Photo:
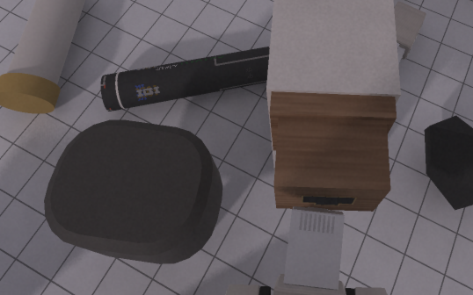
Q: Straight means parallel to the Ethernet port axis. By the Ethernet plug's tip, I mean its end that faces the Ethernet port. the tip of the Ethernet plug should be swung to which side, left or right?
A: left

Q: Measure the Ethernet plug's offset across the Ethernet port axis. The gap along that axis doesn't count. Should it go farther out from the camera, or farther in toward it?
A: Farther out from the camera, 7 mm.

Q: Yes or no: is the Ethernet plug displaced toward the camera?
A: Yes

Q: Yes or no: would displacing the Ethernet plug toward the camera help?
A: No

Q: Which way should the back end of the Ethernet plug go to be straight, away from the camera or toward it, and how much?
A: Toward the camera, 16 degrees.

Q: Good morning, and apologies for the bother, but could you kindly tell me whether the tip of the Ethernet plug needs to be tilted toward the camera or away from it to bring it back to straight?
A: Away

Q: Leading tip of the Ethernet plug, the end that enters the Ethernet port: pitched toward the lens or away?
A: Toward the lens

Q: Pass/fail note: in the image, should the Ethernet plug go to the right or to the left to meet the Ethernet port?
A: To the right
